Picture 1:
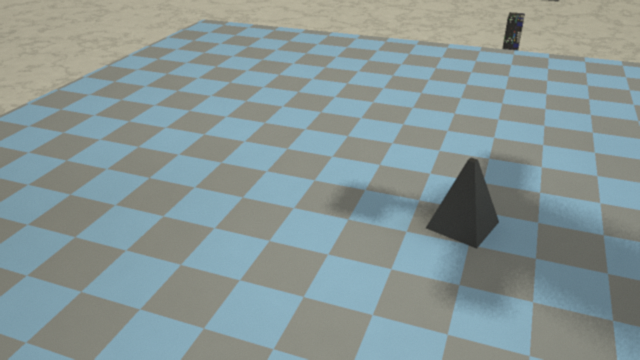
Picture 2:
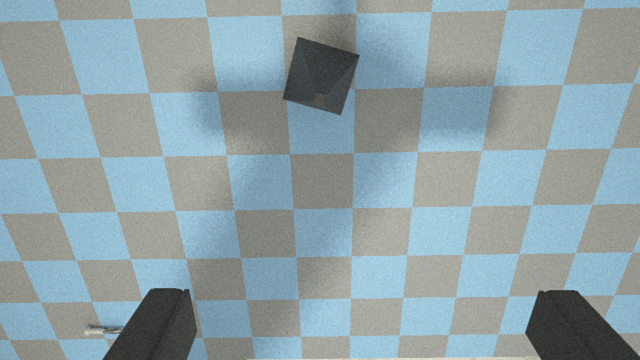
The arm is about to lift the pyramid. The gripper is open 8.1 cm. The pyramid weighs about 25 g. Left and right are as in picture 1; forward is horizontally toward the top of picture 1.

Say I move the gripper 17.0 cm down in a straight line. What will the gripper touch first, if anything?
The table
